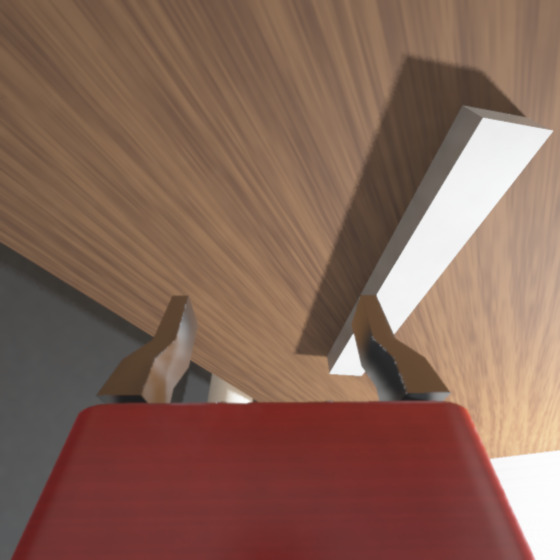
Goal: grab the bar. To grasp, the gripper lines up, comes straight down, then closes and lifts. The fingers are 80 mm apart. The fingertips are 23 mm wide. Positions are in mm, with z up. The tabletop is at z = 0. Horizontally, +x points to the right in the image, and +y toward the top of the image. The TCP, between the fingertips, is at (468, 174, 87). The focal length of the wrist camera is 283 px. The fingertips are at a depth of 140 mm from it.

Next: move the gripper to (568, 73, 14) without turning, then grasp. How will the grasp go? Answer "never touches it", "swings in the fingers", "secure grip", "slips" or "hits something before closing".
secure grip

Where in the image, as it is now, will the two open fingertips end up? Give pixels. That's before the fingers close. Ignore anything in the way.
(341, 315) and (426, 315)

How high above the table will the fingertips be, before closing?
14 mm
